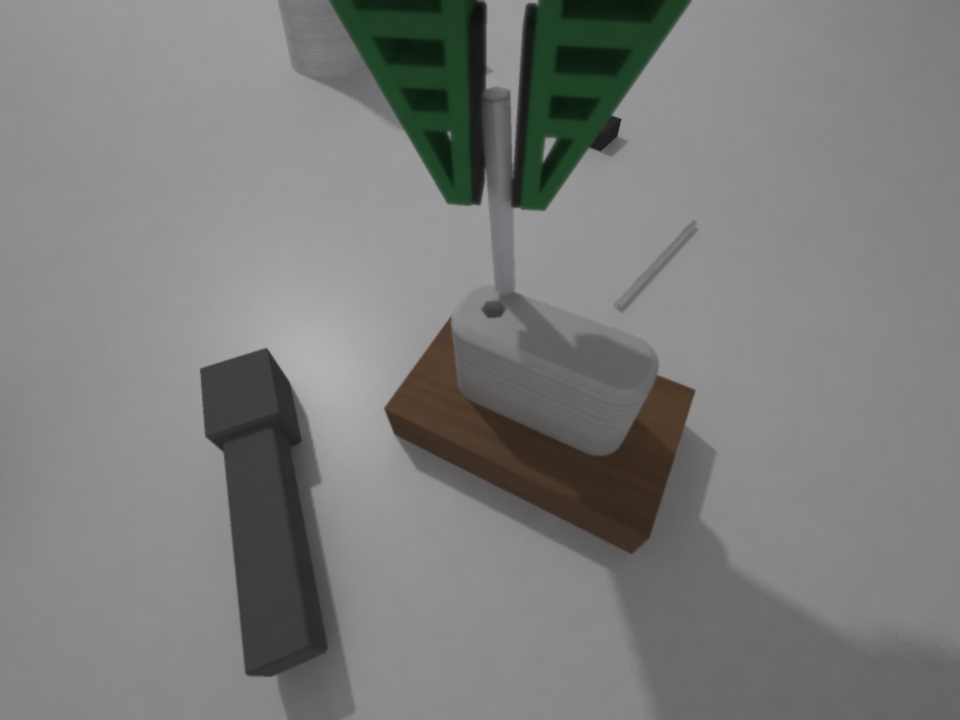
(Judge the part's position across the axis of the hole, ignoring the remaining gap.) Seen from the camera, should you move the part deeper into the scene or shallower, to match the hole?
Shallower
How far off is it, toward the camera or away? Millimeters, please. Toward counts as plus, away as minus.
-5.5 mm
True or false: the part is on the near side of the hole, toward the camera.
False
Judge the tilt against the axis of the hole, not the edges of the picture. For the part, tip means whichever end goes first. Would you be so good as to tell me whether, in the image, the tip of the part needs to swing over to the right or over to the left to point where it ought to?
It needs to swing 3° over to the left.
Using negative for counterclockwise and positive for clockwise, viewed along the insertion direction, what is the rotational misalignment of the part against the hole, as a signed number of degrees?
-22°
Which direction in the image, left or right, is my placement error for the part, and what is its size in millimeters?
Right, 2.7 mm
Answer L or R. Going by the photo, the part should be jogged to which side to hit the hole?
L
